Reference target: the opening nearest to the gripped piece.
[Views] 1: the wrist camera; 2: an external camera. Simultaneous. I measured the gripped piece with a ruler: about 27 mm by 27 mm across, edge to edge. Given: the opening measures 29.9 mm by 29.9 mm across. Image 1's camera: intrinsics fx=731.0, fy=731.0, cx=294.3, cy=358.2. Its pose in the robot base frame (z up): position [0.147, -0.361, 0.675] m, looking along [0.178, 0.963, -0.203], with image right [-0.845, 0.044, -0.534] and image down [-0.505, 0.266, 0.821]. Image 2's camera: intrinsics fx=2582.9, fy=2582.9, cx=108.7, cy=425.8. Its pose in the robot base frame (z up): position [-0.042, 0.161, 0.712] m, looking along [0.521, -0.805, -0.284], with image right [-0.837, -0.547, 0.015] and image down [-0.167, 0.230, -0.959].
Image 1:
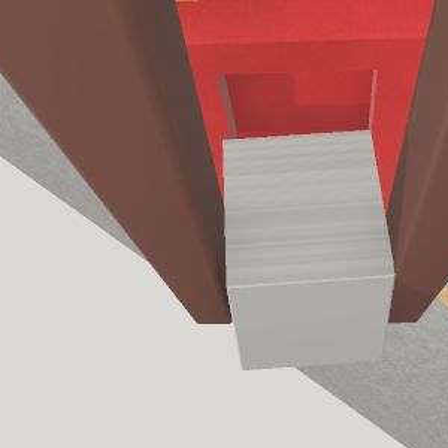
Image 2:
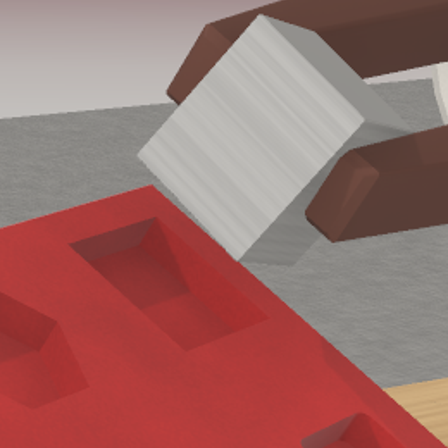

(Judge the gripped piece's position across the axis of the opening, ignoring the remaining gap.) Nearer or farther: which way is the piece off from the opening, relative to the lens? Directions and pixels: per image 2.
Farther
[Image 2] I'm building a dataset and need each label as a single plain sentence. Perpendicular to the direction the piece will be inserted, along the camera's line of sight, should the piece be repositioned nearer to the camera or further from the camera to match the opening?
It should be repositioned nearer to the camera.
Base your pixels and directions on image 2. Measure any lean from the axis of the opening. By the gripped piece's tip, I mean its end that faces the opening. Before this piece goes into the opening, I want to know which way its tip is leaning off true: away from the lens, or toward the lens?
Toward the lens
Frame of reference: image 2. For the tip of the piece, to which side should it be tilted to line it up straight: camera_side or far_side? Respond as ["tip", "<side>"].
["tip", "far_side"]
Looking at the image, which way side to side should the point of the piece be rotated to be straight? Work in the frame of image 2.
Right
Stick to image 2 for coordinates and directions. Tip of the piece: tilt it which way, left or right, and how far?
9° to the right
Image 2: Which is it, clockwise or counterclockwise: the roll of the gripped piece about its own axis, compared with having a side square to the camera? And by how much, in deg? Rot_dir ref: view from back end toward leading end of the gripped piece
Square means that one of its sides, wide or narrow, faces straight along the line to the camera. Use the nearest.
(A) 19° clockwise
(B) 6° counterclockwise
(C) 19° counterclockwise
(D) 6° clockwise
A
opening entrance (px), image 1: (299, 119)
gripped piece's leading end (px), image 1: (298, 186)
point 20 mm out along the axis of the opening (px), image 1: (299, 207)
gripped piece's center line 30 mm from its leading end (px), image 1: (310, 311)
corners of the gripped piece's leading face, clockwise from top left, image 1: (222, 138), (370, 128), (362, 226), (236, 235)
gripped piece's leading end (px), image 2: (215, 212)
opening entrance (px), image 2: (170, 281)
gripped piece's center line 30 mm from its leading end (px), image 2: (326, 88)
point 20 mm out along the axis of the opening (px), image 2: (223, 197)
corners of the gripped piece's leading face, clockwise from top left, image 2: (135, 156), (195, 166), (291, 267), (236, 262)
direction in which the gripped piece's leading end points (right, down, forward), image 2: [-0.64, 0.70, 0.32]
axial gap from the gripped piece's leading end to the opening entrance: 16.0 mm
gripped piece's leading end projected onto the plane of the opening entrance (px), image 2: (173, 279)
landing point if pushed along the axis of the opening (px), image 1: (298, 115)
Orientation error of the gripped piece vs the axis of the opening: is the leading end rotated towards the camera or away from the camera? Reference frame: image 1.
away
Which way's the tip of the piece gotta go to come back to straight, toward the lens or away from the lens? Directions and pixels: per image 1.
Toward
